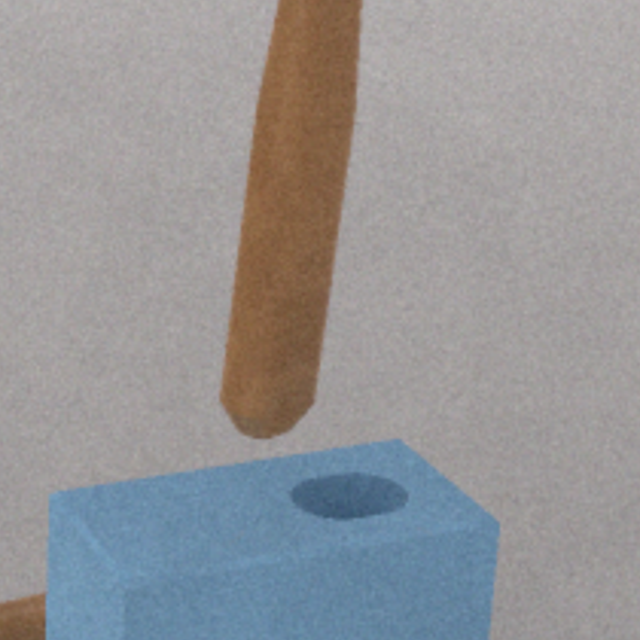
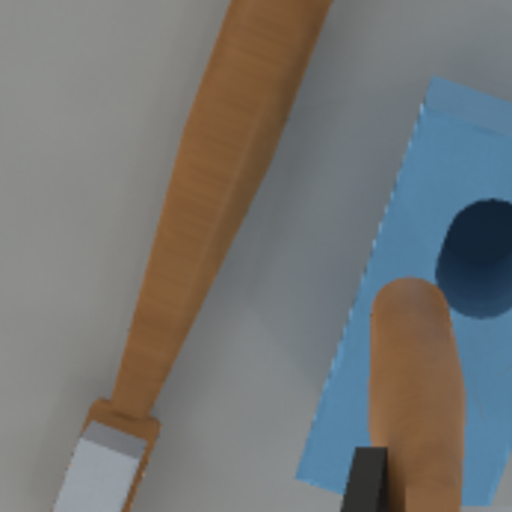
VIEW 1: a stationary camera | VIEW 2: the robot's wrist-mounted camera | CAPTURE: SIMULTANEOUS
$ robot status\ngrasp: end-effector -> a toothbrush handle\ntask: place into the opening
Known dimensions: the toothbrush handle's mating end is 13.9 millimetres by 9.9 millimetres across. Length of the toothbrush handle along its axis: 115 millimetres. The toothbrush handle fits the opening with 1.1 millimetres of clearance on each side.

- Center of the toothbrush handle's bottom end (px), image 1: x=263, y=426
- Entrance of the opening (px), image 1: x=348, y=495
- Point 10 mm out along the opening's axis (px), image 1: x=354, y=427
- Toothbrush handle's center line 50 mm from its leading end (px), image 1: x=311, y=69
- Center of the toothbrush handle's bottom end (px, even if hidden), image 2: x=409, y=325
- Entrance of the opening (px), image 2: x=486, y=259
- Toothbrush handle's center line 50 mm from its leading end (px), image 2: x=418, y=425
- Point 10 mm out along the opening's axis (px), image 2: x=487, y=275
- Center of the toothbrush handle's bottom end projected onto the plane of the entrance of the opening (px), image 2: x=411, y=310
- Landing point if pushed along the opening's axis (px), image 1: x=260, y=483

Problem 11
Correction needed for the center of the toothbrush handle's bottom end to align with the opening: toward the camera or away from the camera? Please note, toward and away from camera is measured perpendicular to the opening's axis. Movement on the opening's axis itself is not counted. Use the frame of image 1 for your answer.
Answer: Toward

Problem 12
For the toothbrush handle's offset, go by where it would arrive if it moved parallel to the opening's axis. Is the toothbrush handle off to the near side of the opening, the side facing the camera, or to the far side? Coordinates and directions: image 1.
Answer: far

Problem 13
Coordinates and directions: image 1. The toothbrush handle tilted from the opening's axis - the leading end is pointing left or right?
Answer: Left

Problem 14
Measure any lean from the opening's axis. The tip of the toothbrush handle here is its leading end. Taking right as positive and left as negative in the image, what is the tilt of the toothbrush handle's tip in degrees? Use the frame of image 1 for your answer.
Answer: -4°

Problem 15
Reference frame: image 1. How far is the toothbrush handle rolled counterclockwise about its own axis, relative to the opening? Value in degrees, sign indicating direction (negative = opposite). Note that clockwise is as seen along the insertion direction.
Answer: 19

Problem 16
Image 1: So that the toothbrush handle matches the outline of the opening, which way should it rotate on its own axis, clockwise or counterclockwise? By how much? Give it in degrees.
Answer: Clockwise, 19°

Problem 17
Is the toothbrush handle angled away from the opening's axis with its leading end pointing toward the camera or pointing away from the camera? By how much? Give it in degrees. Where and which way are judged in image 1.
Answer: Away, 1°

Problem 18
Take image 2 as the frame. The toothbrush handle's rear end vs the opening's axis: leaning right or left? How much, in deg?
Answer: Right, 3°
